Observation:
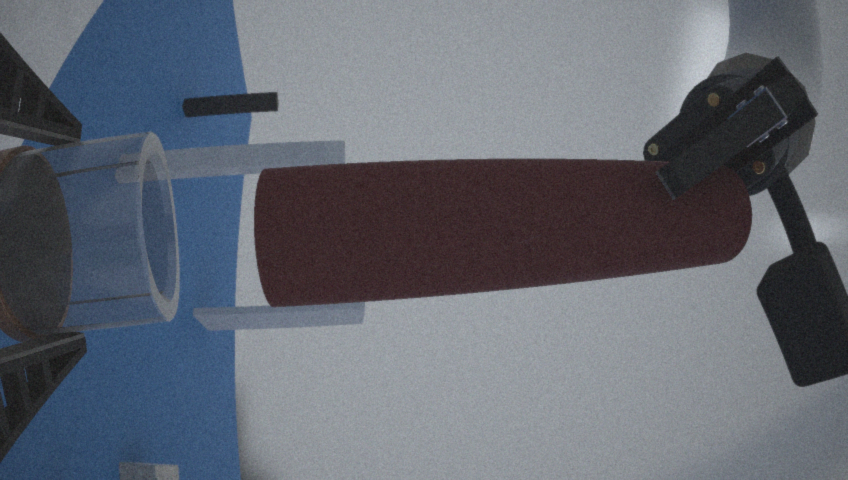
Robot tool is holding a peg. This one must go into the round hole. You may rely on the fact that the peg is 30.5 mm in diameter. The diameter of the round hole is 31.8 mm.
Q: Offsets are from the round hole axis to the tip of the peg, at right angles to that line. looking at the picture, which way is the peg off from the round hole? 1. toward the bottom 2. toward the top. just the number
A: 1
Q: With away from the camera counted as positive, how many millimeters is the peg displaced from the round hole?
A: -9.0 mm
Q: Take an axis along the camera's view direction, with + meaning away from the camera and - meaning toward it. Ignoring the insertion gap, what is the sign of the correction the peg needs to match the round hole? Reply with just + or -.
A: +
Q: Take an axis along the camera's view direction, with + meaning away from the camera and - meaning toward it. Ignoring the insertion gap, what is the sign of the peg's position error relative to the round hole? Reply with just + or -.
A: -
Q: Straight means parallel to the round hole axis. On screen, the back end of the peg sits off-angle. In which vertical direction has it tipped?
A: Down
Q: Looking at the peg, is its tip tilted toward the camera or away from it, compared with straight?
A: away
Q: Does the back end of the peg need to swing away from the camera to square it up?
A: Yes
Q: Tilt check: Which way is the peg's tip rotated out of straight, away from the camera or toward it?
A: The tip is rotated 14° away from the camera.
